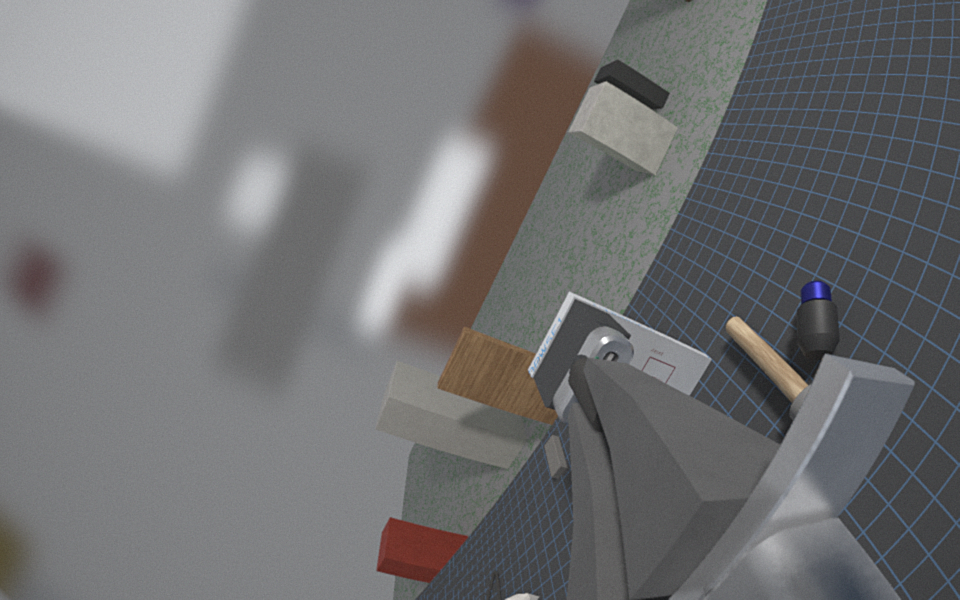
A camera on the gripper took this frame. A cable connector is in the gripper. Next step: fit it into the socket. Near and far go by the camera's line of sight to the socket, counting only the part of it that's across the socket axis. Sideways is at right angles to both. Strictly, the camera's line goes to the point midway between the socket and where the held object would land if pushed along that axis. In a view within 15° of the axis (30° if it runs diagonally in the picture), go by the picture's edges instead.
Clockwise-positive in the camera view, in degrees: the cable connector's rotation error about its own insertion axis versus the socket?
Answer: -13°

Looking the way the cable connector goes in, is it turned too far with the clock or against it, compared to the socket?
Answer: Against it

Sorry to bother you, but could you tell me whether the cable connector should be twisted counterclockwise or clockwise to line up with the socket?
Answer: Clockwise

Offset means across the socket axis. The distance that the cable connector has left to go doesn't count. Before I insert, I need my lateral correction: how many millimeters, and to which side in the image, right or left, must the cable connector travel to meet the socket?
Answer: 11.4 mm, right

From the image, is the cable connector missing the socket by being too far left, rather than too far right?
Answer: Yes

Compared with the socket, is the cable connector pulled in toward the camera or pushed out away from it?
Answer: Pulled in

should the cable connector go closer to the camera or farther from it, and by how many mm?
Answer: farther from the camera, 12.3 mm
